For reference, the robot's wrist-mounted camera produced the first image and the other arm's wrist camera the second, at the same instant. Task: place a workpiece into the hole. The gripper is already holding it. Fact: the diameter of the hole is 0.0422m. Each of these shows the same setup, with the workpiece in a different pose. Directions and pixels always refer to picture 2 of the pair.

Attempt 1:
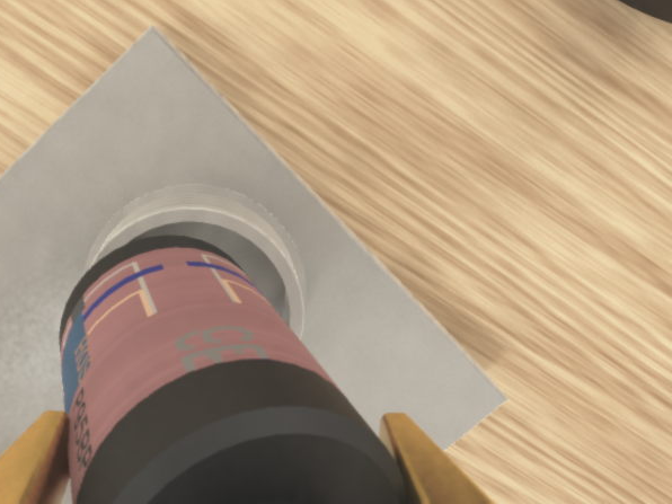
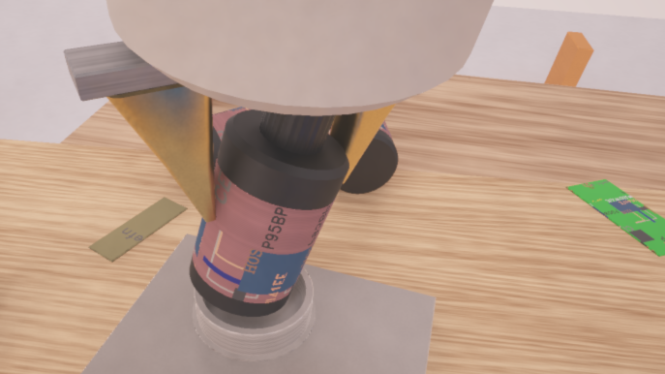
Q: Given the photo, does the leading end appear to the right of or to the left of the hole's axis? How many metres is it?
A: left, 0.0057 m
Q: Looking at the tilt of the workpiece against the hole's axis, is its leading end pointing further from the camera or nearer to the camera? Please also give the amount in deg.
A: nearer, 3°

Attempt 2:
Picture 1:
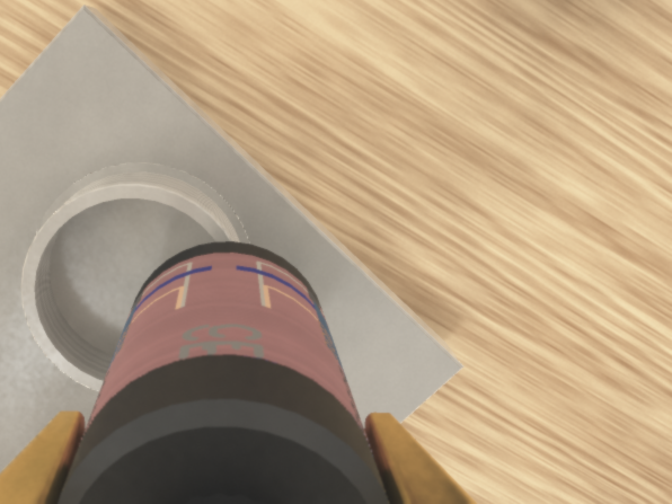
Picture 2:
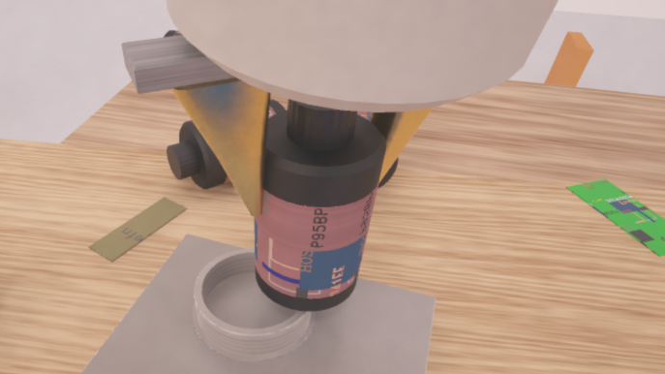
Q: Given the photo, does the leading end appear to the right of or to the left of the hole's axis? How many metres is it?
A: right, 0.0204 m
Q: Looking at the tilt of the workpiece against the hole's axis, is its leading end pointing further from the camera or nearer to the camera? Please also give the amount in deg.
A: 0°

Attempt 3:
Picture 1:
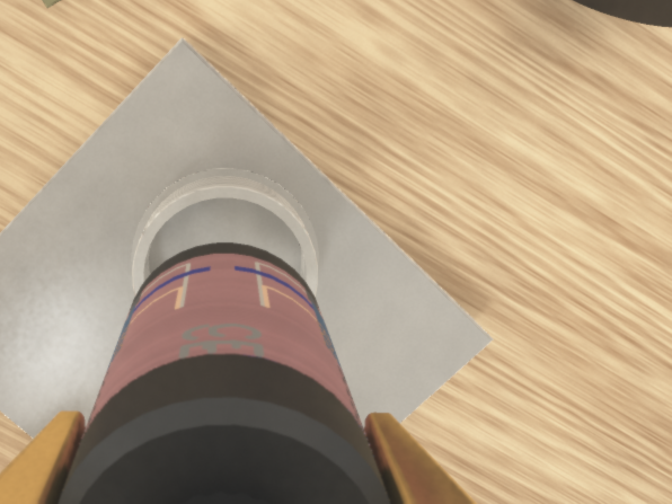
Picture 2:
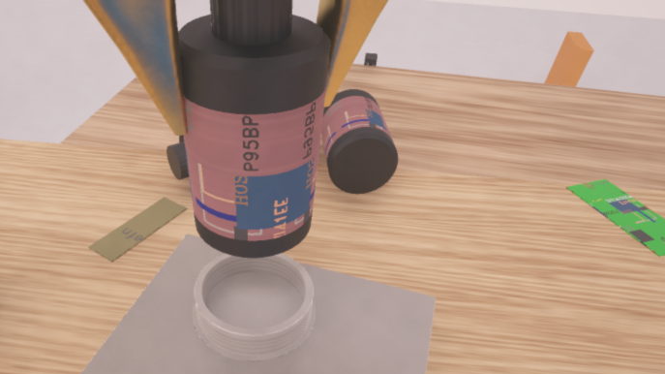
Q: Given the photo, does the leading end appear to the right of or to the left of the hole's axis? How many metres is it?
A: 0.0000 m
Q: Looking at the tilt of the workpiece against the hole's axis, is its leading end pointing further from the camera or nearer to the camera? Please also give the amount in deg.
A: 0°

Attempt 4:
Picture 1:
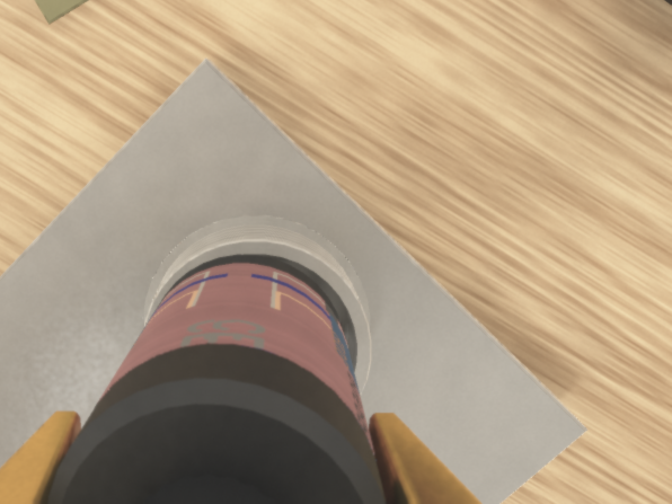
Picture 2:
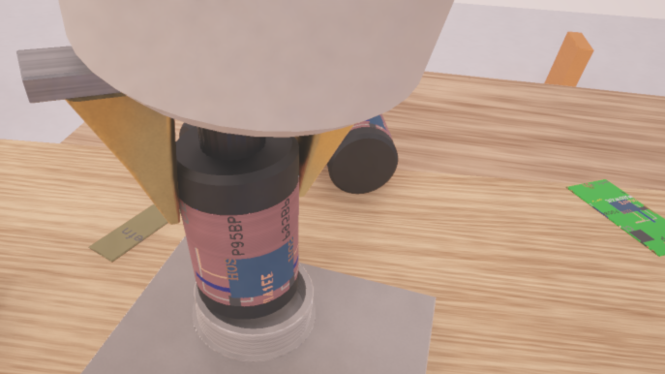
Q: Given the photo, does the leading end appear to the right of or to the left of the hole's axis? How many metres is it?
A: left, 0.0022 m
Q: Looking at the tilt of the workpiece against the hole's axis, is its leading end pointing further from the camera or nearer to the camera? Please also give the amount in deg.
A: nearer, 1°
